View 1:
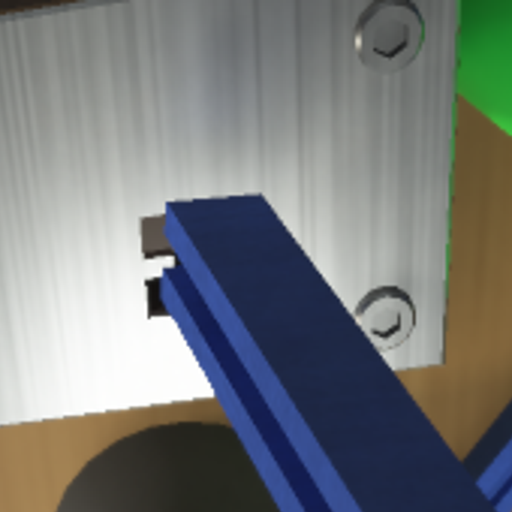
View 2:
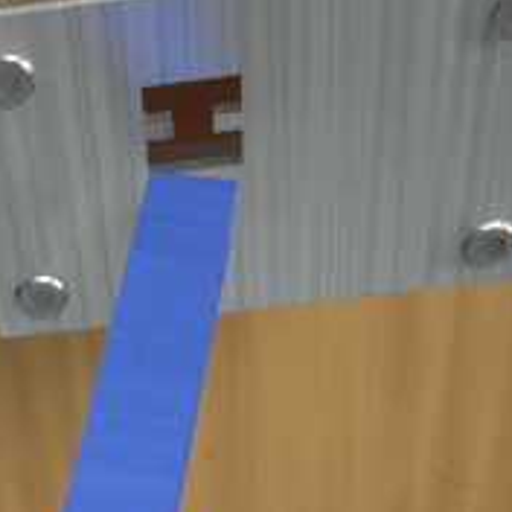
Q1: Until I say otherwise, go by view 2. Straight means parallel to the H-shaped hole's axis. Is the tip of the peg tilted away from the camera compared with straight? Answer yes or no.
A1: yes

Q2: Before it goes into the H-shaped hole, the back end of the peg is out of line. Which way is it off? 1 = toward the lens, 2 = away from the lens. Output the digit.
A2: 1

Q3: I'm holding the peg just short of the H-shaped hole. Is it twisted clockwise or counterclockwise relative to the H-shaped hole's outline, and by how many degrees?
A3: Clockwise, 8 degrees.

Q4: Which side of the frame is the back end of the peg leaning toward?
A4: Left

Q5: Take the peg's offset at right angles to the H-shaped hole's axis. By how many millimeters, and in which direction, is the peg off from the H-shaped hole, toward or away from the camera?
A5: 4 mm away from the camera

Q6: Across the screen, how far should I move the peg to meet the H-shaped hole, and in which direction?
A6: 1 mm to the right

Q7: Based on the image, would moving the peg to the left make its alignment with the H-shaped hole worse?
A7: Yes
